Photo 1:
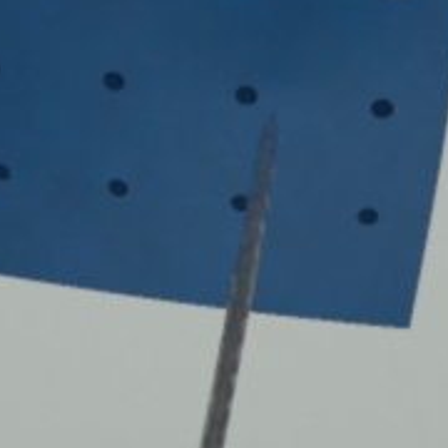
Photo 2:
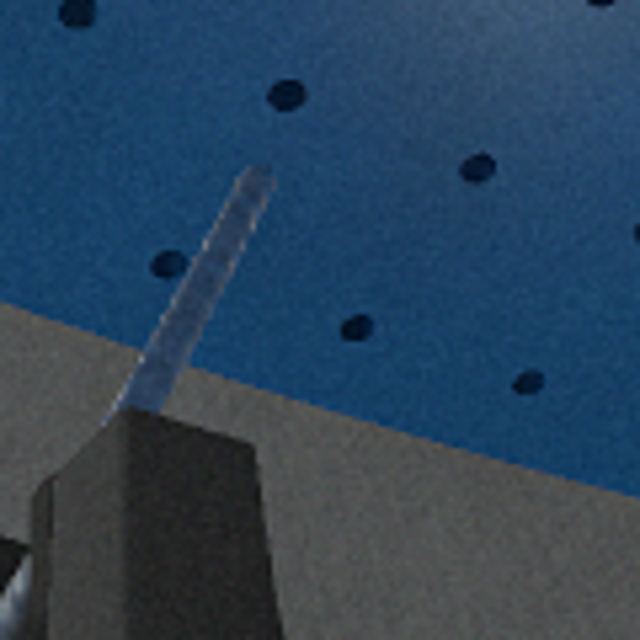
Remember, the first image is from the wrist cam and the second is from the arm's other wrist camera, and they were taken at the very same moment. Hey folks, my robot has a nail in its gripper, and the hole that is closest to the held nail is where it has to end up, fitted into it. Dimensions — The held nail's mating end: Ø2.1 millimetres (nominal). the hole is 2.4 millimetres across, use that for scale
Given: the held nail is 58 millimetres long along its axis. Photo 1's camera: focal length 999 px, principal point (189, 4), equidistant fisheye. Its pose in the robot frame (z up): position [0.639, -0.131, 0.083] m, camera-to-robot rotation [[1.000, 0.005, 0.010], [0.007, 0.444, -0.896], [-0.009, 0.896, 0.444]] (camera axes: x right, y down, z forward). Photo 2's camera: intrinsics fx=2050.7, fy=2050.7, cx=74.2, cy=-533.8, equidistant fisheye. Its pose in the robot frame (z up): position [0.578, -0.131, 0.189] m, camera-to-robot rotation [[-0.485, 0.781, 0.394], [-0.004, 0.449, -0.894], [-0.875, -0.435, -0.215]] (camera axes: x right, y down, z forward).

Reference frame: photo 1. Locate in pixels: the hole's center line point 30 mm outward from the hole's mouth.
(193, 289)
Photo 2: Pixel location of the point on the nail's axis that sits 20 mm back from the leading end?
(188, 312)
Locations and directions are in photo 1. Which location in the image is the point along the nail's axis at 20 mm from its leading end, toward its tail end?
(241, 295)
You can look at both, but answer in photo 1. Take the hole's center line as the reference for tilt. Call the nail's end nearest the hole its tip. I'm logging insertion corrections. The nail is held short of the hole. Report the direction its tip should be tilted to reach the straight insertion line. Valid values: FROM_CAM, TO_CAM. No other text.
FROM_CAM
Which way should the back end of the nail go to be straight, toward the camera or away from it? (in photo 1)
Toward the camera, by 25°.
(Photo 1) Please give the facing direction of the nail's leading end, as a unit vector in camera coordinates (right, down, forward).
[0.19, -0.77, 0.61]
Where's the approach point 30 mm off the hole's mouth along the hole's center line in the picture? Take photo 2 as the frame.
(398, 443)
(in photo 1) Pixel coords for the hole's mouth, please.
(246, 95)
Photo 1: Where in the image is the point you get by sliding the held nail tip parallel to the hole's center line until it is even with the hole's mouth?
(276, 98)
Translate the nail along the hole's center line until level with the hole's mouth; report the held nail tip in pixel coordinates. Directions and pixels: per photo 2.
(259, 136)
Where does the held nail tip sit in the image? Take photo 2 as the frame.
(267, 162)
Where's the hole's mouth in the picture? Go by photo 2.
(287, 96)
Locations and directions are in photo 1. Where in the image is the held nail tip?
(274, 112)
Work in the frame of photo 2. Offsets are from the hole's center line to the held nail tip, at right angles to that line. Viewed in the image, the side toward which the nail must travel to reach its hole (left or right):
Right
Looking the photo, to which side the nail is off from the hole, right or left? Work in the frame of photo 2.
Left
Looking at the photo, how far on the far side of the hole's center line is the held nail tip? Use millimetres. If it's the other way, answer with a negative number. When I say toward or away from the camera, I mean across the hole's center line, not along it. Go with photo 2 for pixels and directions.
2
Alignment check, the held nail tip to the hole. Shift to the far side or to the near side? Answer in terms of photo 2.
Near side
